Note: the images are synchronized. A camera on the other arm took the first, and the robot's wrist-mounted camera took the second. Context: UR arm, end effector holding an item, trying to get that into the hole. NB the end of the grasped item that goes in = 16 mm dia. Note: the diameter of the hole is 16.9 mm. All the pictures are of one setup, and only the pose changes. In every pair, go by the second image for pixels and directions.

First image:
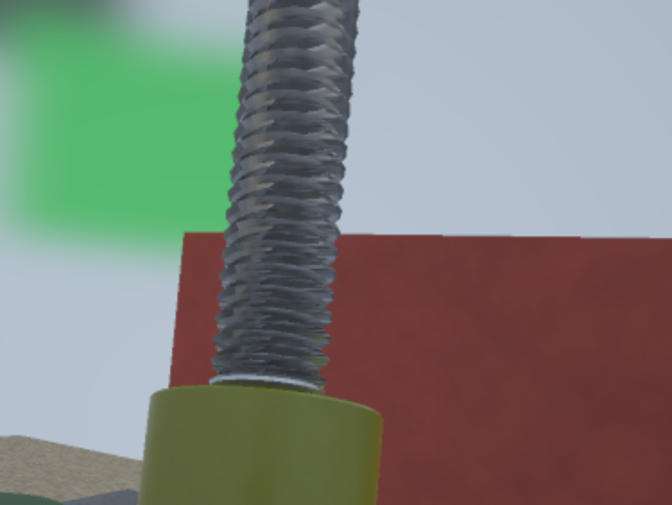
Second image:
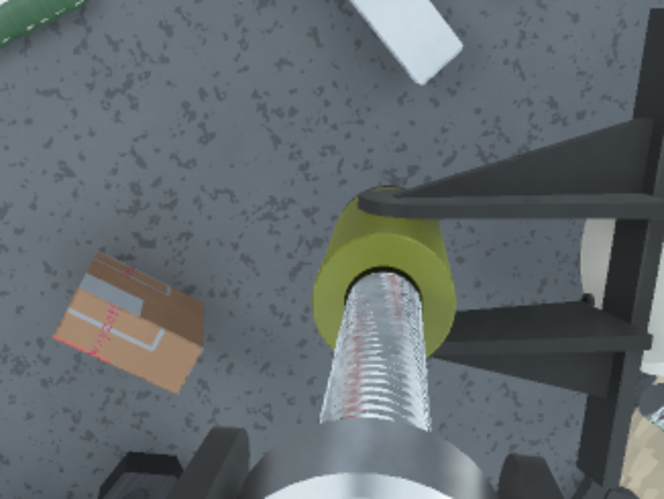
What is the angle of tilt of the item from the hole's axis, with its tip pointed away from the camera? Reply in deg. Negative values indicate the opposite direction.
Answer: 0

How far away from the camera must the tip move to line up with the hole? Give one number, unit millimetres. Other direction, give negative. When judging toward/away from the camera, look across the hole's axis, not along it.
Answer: 0.0

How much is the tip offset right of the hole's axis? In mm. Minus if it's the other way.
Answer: 0.0

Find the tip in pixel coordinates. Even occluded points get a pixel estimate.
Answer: [383, 306]

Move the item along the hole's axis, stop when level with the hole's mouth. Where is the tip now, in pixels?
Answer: [383, 304]

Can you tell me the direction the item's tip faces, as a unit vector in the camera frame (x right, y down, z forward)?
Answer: [0.10, -0.29, 0.95]

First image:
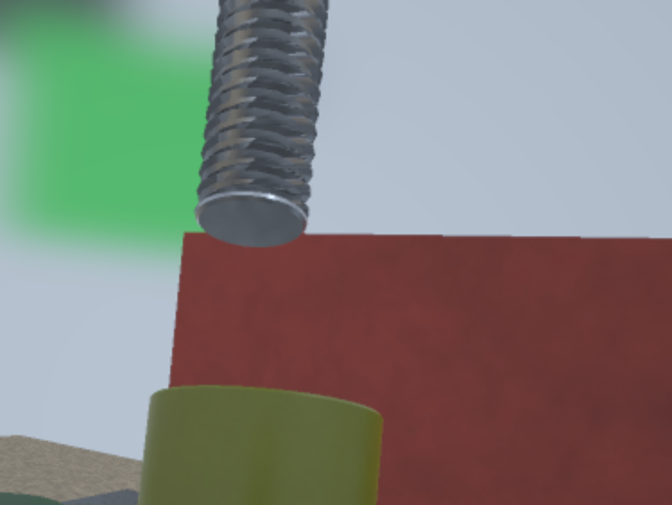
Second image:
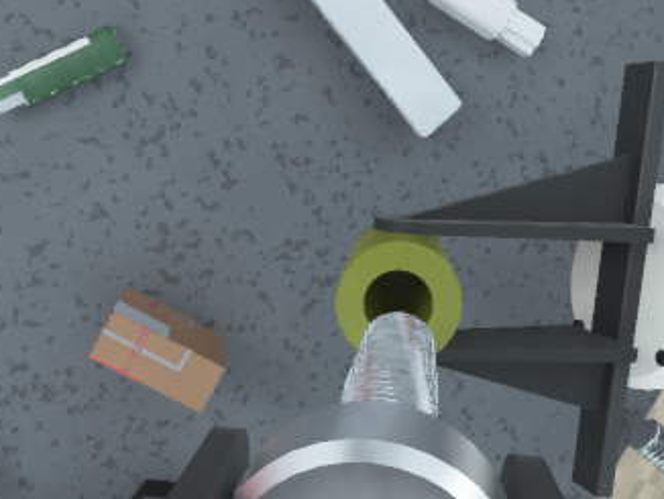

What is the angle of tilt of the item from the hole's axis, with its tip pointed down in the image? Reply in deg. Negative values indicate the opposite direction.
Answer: 0

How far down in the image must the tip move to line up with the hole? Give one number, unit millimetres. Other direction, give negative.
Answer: -4.4

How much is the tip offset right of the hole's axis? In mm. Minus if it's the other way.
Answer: -0.2

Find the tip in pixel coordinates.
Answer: [397, 346]

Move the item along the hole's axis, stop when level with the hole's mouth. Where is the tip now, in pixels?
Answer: [396, 322]

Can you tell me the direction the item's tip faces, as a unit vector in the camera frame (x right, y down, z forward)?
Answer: [0.14, -0.18, 0.97]

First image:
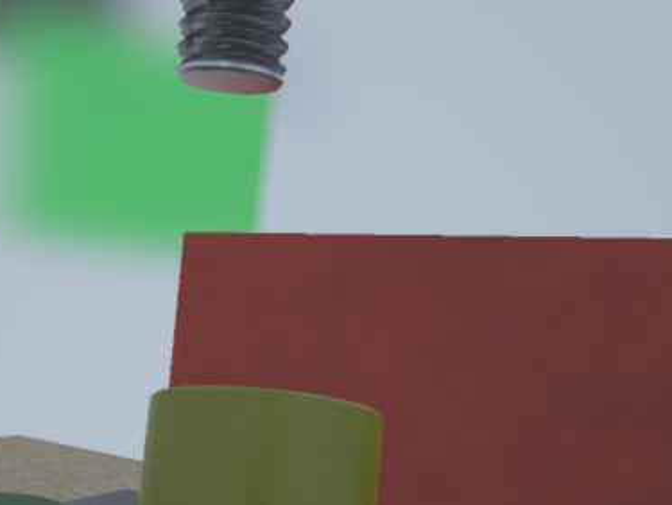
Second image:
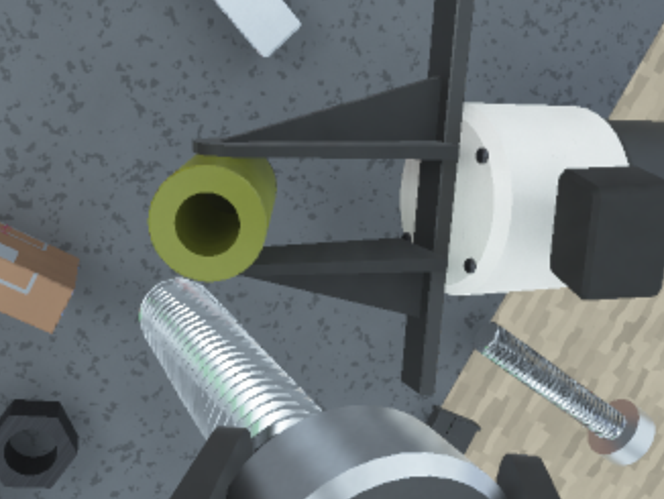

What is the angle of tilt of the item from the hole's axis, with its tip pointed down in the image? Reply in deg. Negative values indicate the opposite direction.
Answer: 0

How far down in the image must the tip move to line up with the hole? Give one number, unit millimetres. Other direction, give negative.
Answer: -9.5

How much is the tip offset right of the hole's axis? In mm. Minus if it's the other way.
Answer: -1.2

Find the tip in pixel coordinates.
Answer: [176, 313]

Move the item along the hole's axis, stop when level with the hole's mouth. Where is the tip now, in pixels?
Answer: [204, 260]

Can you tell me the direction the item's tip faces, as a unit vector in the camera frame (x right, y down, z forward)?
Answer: [-0.36, -0.27, 0.90]
